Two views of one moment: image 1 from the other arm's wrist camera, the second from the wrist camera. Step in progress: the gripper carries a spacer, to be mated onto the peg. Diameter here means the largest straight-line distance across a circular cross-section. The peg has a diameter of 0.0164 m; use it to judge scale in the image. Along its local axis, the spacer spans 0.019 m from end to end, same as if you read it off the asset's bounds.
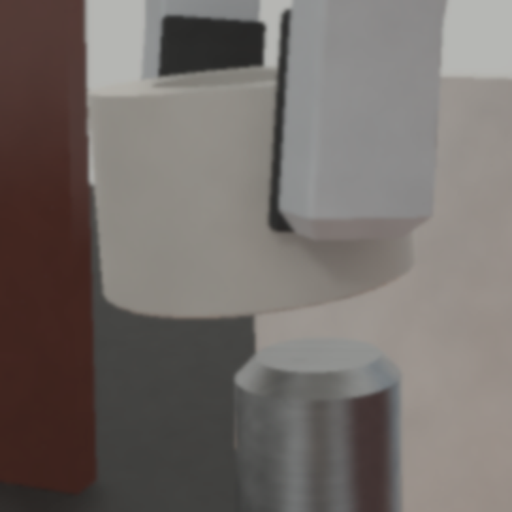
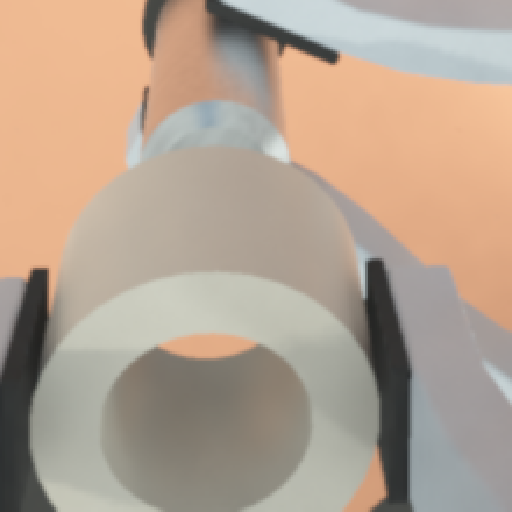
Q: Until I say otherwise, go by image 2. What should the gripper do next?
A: Tilt the spacer's rear end 5 degrees towards the camera, pivoting on its leading end. Shift the spacer 0.006 m towards the camera. Then push it straight on.
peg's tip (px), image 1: [318, 353]
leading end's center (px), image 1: [263, 273]
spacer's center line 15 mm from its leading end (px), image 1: [250, 119]
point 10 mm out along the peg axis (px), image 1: [318, 252]
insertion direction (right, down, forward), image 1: [0.01, 1.00, -0.03]
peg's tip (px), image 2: [214, 182]
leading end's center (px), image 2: [209, 279]
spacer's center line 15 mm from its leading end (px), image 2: [207, 390]
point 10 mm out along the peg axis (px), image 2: [214, 233]
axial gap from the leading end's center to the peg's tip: 0.008 m
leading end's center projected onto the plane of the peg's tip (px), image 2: [210, 232]
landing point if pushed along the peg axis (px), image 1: [263, 361]
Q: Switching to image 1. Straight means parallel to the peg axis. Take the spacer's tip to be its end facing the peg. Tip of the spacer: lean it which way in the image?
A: Left
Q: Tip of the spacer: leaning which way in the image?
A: Right
